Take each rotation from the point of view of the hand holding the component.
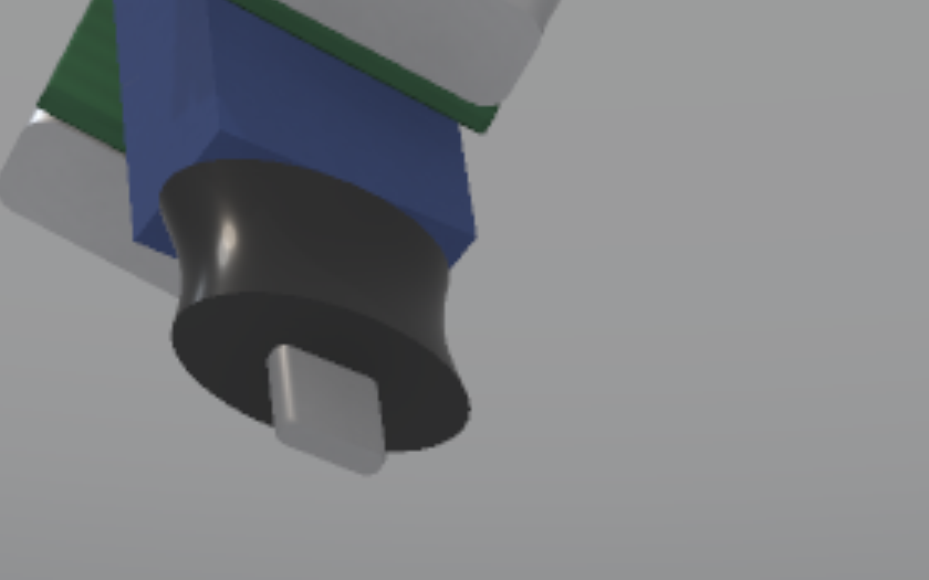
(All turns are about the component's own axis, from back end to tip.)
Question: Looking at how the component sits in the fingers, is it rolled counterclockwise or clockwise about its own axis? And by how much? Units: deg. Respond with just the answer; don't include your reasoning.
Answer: counterclockwise, 7.1 degrees
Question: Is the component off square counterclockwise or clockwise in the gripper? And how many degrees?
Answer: counterclockwise, 7.1 degrees
